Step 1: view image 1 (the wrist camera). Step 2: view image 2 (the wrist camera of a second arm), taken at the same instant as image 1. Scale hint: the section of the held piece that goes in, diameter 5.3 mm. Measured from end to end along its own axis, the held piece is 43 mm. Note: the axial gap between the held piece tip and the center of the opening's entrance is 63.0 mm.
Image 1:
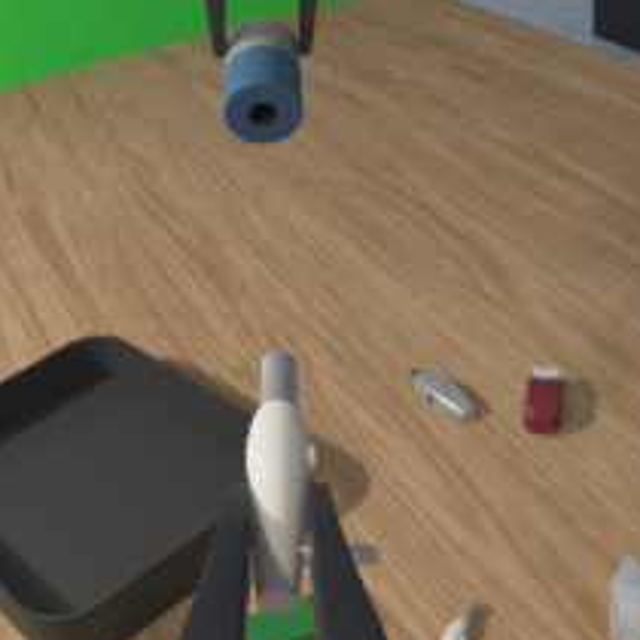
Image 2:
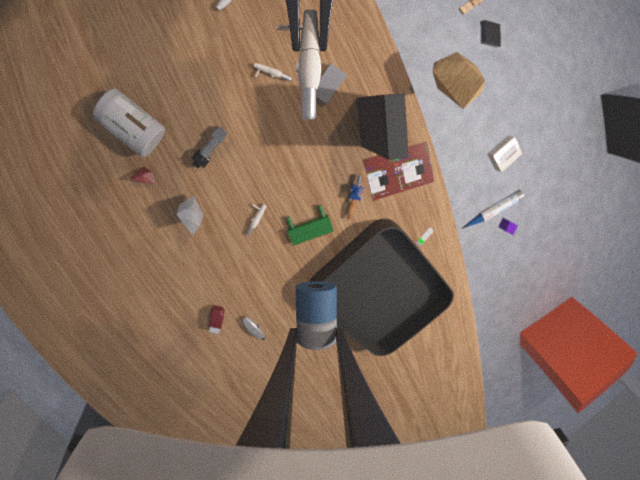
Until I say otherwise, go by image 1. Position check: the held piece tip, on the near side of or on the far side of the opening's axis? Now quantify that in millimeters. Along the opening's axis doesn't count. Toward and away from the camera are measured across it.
3.3 mm to the near side
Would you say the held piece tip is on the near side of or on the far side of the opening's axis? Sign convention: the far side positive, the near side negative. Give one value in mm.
-3.3
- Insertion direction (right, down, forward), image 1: [-0.03, -0.72, 0.70]
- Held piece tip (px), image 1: [279, 359]
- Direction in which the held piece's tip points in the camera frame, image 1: [0.00, -0.57, 0.82]
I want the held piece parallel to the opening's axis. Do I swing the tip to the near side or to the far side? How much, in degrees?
11.0° to the near side
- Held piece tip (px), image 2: [308, 119]
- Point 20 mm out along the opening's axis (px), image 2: [315, 234]
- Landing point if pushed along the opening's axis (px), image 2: [310, 288]
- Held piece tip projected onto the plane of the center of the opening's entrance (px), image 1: [273, 101]
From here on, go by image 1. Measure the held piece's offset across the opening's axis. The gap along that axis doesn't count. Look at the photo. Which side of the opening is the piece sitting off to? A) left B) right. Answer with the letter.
B
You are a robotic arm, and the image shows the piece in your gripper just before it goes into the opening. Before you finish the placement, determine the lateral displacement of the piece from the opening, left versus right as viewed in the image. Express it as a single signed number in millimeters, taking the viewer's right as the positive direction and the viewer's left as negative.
+2.1 mm
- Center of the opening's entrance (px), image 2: [315, 285]
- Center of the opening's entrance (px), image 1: [263, 114]
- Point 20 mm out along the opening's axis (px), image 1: [263, 182]
